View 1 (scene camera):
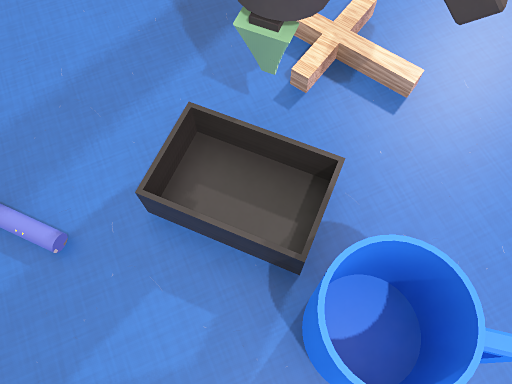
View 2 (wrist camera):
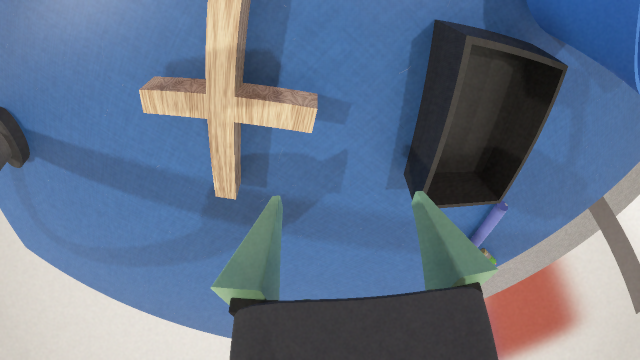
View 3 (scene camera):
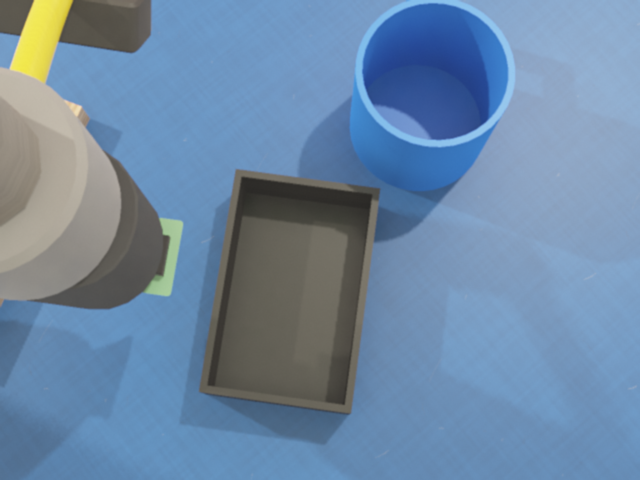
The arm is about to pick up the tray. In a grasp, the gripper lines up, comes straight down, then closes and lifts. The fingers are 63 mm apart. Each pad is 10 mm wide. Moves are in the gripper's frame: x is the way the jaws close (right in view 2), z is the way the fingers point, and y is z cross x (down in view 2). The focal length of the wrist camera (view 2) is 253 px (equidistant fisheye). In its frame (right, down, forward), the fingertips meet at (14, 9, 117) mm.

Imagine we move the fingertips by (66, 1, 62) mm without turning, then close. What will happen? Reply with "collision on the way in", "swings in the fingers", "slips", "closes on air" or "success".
success

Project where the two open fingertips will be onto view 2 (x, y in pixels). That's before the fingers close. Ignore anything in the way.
(392, 127) and (471, 130)

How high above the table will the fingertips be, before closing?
12 mm
